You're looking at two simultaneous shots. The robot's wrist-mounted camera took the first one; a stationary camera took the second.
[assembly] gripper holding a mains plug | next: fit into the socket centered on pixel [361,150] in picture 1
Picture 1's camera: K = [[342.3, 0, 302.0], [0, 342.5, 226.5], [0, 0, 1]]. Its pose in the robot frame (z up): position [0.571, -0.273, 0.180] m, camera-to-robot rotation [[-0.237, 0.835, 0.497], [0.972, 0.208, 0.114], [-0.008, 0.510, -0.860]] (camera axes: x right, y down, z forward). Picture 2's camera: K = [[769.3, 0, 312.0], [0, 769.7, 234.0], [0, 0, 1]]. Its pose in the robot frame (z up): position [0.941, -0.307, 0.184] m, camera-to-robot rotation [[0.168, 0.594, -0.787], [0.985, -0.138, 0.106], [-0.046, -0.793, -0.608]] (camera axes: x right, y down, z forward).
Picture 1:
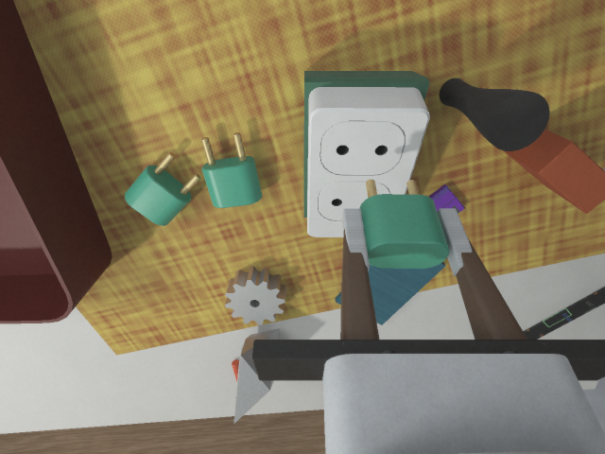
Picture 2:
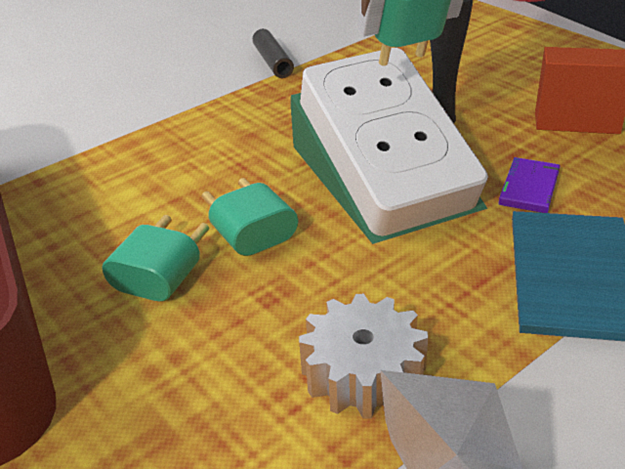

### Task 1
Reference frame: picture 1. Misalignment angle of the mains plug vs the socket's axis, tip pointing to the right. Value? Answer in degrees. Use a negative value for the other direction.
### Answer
+0.6
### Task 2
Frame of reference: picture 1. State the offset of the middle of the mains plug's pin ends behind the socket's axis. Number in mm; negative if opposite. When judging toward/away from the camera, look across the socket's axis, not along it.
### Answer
+8.1
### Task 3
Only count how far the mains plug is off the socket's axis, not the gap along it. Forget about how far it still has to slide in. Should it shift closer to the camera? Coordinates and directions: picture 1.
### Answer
Yes
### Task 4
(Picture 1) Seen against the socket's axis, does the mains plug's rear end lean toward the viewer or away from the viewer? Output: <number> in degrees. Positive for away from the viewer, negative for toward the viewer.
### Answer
+0.1
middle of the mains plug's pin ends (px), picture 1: x=390, y=182
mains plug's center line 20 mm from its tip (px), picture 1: x=397, y=214
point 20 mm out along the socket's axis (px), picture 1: x=366, y=177
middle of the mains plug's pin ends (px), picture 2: x=401, y=58
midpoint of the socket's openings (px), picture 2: x=367, y=86
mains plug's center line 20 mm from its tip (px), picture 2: x=409, y=24
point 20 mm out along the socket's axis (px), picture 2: x=374, y=54
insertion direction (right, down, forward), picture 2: [-0.08, 0.57, 0.82]
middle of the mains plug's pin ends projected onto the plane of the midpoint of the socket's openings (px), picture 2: x=395, y=87
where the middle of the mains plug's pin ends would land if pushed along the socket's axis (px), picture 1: x=385, y=158
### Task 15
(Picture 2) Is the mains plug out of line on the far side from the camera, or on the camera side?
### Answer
On the far side from the camera, 3.1 mm.
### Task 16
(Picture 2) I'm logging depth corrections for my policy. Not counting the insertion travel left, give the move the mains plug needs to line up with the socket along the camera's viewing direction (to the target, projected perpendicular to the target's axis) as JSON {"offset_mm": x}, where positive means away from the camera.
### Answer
{"offset_mm": -3.1}
